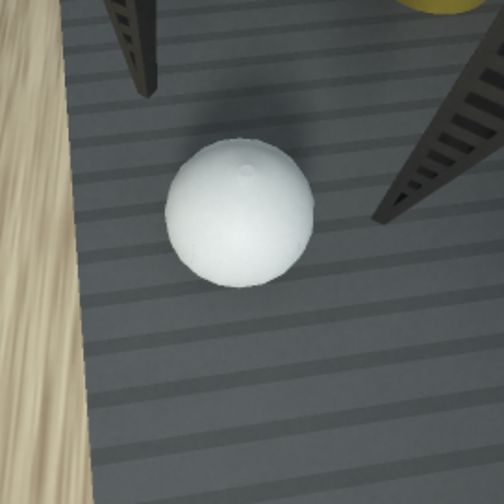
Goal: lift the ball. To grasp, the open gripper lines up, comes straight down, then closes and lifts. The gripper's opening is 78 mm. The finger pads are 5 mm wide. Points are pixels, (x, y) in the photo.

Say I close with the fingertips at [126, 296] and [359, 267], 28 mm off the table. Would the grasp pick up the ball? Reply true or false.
false
